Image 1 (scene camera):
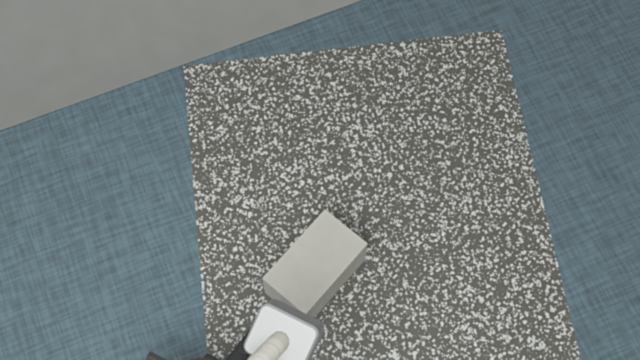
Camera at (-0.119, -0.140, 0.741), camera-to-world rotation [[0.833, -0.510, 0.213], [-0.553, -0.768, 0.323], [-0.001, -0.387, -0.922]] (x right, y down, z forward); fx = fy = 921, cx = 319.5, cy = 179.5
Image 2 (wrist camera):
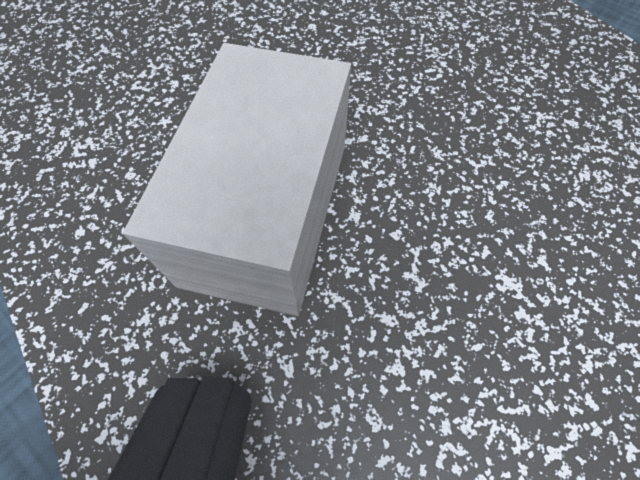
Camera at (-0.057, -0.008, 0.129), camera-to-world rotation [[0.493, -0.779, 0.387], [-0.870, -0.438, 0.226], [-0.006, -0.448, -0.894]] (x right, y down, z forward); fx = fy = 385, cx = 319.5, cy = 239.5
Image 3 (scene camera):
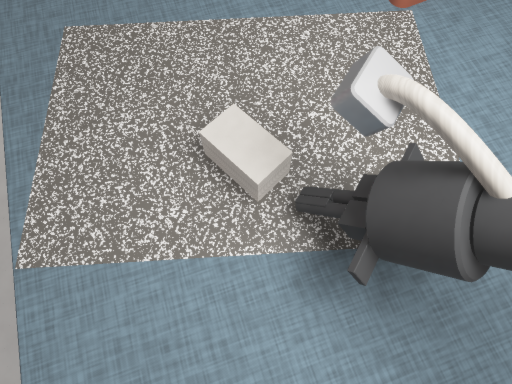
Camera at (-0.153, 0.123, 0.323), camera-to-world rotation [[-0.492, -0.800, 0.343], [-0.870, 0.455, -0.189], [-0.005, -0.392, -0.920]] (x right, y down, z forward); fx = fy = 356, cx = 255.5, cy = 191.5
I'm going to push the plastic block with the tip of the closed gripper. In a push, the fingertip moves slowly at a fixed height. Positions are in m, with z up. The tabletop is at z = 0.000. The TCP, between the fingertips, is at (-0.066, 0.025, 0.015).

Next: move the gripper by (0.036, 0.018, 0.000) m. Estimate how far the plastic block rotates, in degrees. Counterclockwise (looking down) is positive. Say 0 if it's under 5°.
0

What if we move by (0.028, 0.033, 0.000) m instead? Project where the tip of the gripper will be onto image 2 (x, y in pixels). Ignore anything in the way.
(175, 263)

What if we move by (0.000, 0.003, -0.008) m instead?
(203, 395)
